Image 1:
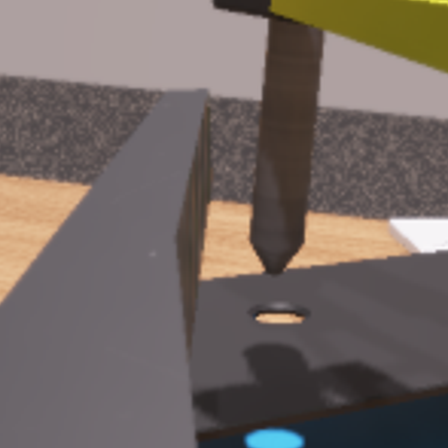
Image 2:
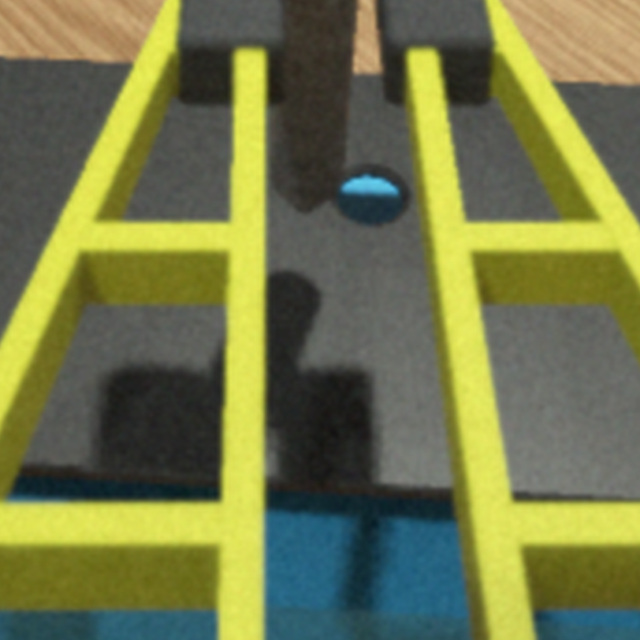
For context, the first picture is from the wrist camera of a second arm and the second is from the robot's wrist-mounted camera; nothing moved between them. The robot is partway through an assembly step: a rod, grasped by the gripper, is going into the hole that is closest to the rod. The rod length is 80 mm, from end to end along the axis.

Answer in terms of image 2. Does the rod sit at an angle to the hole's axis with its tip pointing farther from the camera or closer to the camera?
farther
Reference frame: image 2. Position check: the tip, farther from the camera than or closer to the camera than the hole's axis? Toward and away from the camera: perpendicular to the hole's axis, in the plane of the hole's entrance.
closer
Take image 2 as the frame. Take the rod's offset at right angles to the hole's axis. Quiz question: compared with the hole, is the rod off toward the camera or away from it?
Toward it
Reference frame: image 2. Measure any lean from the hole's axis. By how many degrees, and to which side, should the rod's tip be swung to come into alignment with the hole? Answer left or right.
2 degrees, right
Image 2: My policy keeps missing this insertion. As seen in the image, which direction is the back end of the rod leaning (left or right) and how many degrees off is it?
Right, 2 degrees
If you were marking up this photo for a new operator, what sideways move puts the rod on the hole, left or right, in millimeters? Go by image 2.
Right, 8.1 mm
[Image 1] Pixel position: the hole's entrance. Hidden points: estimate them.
[279, 312]
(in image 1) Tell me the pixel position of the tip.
[273, 272]
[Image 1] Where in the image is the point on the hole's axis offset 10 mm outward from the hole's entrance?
[281, 255]
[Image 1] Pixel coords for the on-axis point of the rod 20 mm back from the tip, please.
[285, 148]
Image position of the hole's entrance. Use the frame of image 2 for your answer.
[369, 194]
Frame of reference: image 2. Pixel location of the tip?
[304, 204]
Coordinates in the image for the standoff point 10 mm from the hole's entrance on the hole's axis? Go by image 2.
[373, 138]
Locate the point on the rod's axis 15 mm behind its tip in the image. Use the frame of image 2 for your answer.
[310, 116]
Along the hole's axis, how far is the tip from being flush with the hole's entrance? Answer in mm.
11.3 mm
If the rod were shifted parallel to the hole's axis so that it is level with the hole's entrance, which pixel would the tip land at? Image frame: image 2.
[303, 270]
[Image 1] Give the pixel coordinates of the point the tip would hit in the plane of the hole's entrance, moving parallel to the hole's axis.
[270, 341]
